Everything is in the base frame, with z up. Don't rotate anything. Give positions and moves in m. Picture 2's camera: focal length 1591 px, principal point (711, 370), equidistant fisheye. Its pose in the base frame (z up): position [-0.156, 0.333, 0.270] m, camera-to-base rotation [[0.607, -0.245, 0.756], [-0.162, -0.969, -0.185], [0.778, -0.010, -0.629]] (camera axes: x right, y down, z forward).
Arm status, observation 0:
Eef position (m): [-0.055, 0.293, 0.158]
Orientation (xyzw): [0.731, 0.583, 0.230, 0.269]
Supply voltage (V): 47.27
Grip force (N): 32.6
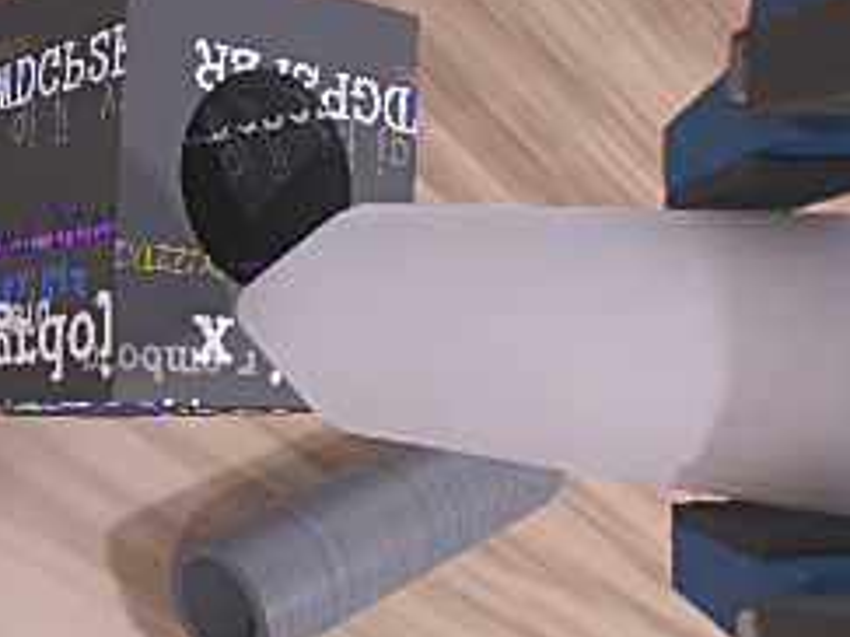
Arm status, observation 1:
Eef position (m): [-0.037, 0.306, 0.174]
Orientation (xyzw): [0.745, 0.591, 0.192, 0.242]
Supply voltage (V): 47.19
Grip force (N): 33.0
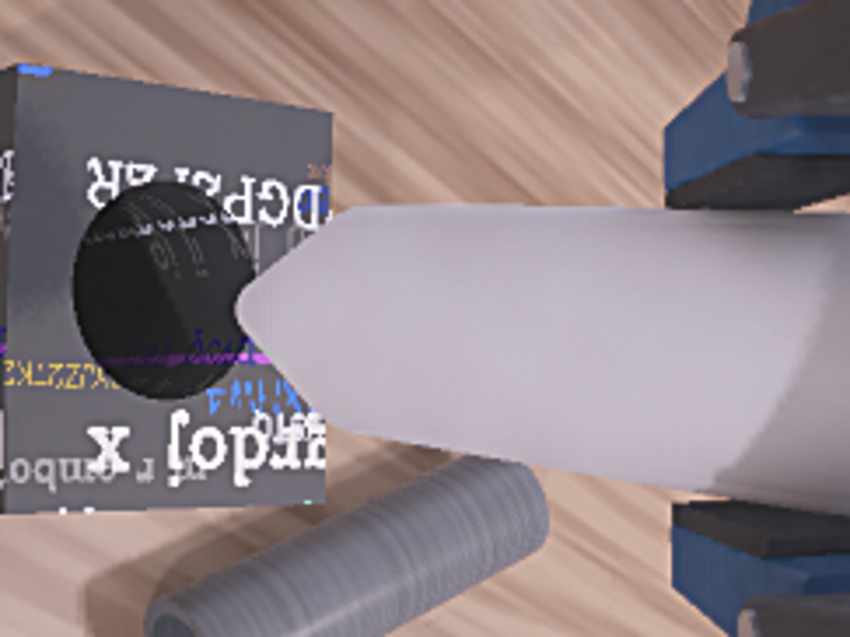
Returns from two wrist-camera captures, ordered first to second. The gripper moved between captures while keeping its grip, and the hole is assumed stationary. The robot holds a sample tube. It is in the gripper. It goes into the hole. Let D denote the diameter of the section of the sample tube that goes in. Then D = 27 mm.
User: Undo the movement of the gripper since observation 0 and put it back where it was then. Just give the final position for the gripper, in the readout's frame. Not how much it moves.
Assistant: [-0.055, 0.293, 0.158]
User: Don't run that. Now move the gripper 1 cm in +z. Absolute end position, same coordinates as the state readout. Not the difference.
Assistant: [-0.037, 0.306, 0.184]
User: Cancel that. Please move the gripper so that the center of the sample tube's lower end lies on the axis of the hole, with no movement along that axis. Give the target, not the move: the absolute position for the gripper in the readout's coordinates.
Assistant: [-0.036, 0.309, 0.174]
